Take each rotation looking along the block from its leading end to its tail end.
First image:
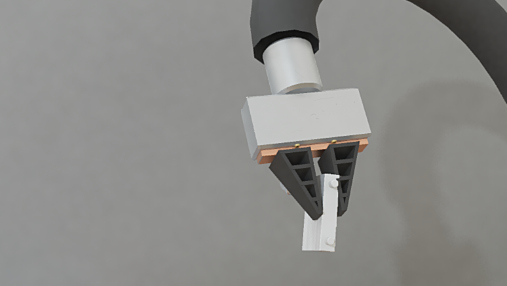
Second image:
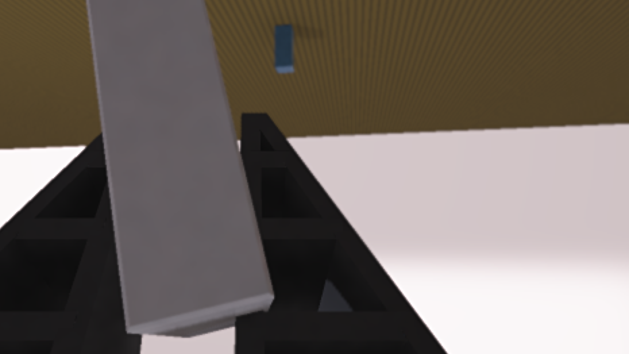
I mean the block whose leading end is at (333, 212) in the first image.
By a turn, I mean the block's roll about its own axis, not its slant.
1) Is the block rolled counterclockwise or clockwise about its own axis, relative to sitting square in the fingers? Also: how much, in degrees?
Clockwise, 13 degrees

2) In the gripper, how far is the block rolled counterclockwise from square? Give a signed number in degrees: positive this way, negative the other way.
-13
